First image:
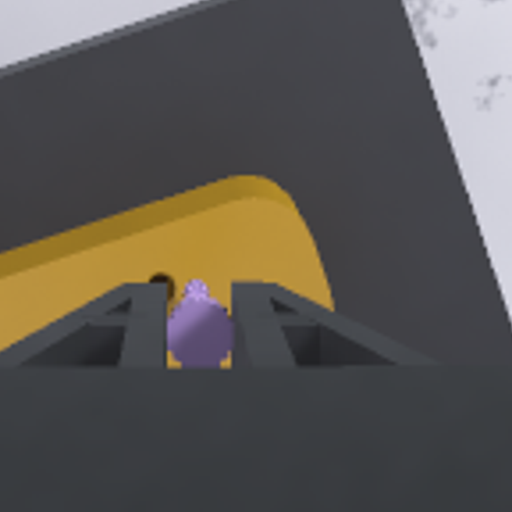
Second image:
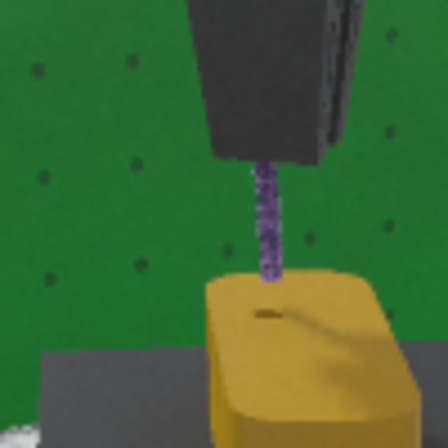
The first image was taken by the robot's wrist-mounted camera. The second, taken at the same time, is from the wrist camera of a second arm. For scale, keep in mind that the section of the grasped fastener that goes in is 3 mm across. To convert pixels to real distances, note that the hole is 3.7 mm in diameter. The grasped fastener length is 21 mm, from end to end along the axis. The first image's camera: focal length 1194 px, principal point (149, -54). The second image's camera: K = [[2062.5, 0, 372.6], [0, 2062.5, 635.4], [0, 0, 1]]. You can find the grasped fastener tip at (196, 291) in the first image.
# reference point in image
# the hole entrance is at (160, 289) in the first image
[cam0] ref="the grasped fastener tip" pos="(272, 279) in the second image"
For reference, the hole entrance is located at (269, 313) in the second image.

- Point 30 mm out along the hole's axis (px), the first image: (156, 368)
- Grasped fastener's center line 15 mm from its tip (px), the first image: (198, 321)
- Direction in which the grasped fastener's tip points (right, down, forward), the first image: [0.02, 0.08, 1.00]
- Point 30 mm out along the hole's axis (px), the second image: (265, 72)
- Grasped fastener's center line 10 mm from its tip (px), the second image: (267, 201)
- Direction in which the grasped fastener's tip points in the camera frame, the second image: [0.04, 0.91, 0.42]
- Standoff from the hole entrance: 3.2 mm
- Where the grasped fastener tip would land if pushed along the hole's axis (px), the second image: (272, 304)
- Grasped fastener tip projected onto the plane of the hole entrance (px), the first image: (195, 285)

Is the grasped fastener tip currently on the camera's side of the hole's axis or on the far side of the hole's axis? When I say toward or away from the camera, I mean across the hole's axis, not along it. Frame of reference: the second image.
Far side

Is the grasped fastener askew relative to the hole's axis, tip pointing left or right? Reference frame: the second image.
Right

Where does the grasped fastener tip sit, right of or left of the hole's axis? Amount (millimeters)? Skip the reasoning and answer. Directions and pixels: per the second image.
0.4 mm right

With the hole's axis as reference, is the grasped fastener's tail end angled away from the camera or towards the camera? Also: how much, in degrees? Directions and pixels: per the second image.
1° away
